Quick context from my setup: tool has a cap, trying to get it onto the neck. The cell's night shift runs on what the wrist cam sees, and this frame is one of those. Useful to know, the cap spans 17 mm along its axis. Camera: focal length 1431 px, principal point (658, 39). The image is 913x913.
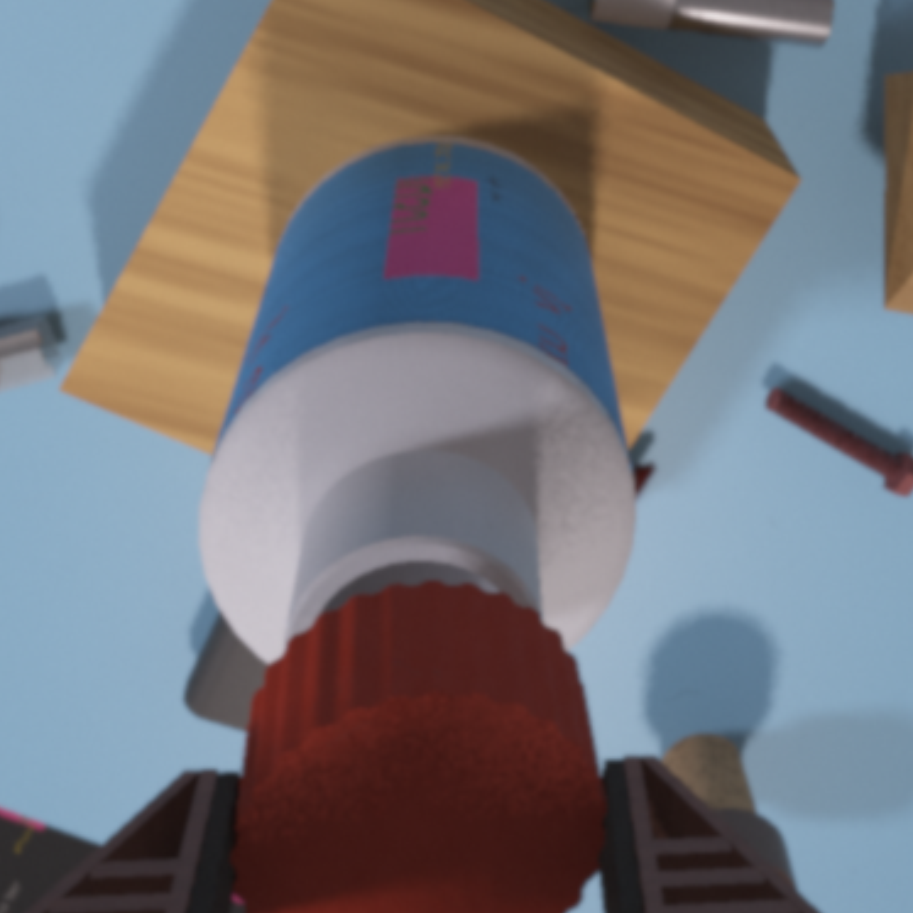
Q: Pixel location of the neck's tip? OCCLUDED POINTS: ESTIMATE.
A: (415, 651)
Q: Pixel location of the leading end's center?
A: (419, 723)
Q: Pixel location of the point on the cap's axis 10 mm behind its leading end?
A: (422, 793)
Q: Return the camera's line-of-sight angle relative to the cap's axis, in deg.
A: 41.3
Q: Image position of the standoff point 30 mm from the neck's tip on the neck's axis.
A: (404, 847)
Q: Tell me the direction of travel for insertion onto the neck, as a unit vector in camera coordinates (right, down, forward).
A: [-0.13, -0.27, 0.95]
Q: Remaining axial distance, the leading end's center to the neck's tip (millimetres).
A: 19.0 mm
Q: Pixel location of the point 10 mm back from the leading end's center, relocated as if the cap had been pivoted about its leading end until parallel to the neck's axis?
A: (416, 793)
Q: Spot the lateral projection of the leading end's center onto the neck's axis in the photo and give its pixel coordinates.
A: (409, 767)
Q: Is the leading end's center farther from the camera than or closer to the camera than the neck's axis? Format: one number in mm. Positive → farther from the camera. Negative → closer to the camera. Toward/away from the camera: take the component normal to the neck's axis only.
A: -5.8
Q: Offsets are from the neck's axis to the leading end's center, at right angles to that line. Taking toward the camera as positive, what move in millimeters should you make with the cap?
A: -5.8 mm
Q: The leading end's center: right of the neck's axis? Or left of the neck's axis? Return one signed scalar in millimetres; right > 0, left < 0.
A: 0.9
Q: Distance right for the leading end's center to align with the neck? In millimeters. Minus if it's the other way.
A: -0.9
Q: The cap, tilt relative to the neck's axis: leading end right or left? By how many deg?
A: 3.2 deg left
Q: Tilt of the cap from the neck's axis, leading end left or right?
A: left
